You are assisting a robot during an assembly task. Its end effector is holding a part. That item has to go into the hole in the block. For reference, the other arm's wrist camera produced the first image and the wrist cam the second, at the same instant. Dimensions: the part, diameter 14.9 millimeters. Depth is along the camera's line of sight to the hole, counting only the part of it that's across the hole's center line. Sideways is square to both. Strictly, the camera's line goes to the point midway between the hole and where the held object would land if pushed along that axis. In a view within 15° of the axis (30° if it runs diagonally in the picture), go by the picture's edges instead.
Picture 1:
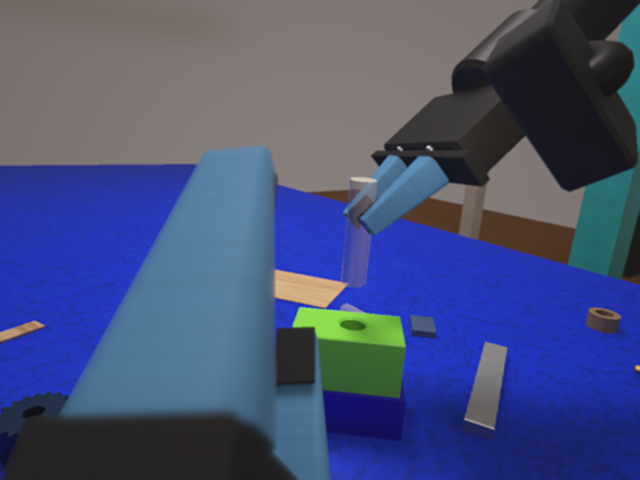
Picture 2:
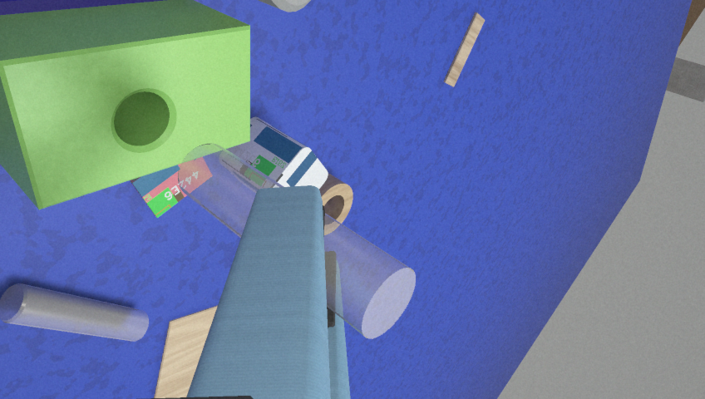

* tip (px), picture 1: (353, 283)
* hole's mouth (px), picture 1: (352, 323)
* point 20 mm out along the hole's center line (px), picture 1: (355, 292)
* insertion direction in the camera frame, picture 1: [-0.05, 0.96, 0.27]
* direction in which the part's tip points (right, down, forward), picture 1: [-0.07, 0.95, 0.31]
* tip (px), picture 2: (202, 169)
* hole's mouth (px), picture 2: (145, 121)
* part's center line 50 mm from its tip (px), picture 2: (341, 269)
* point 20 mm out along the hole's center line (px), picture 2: (185, 151)
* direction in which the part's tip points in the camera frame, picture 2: [-0.71, -0.42, 0.56]
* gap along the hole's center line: 24.5 mm
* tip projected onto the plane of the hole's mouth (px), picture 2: (153, 132)
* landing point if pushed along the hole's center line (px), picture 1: (350, 320)
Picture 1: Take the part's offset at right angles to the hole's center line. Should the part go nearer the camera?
Yes
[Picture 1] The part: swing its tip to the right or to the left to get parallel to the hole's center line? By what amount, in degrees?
right, 1 degree
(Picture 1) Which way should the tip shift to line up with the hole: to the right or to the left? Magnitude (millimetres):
right, 1.8 mm
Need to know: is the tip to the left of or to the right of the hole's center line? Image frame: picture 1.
left
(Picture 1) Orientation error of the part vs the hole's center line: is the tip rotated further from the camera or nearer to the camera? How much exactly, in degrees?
further, 3 degrees
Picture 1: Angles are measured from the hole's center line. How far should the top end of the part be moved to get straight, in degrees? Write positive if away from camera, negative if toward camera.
+3°
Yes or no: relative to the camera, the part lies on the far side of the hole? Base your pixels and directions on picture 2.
Yes
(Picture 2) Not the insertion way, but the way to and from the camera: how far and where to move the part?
4.1 mm closer to the camera
